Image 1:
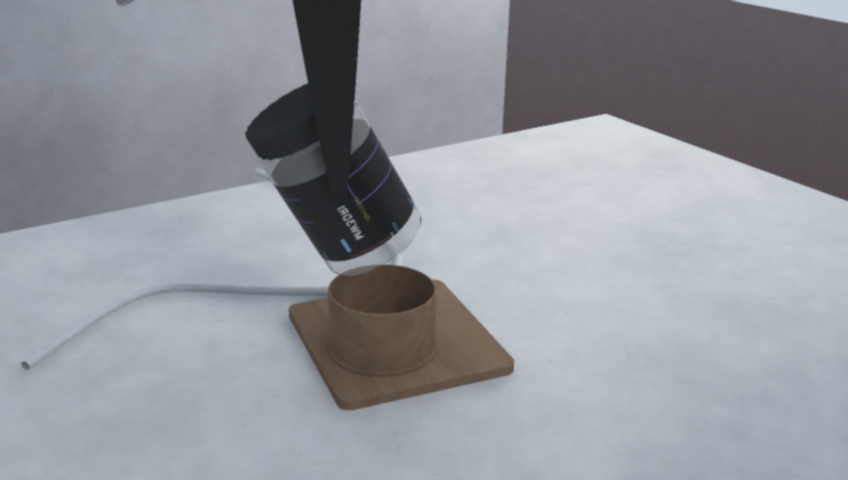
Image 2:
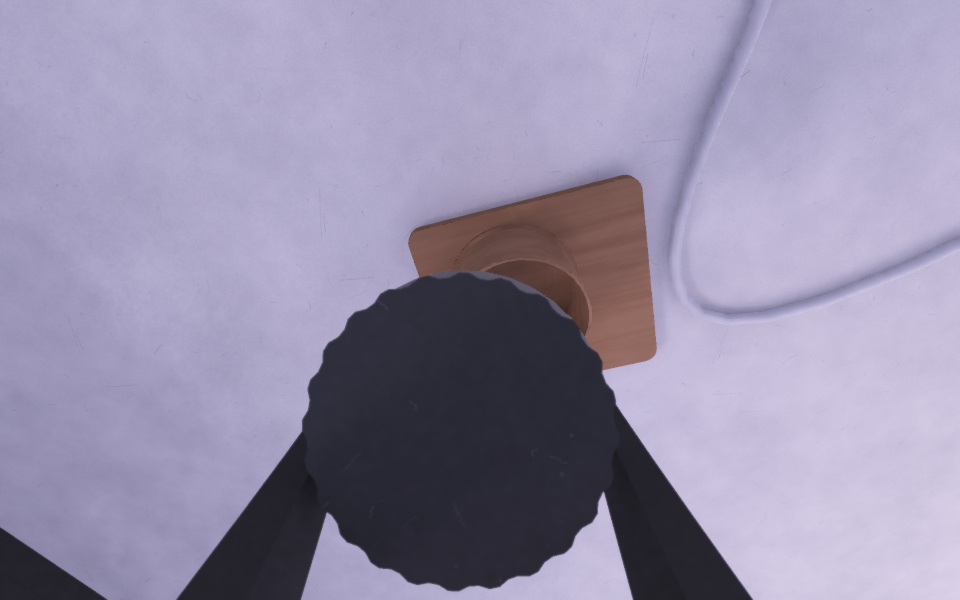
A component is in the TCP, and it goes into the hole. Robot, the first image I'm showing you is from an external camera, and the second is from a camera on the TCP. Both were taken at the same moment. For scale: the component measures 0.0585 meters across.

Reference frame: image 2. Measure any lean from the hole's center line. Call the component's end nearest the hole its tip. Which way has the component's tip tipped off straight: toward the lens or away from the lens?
Away from the lens, by 28°.
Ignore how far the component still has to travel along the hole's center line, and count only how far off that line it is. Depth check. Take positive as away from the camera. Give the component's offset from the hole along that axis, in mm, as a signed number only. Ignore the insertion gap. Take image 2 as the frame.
-7.6
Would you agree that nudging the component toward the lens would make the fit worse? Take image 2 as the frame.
Yes
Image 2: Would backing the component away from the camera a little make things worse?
No
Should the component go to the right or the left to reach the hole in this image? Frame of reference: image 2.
The right
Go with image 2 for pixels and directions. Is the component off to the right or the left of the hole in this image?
The left
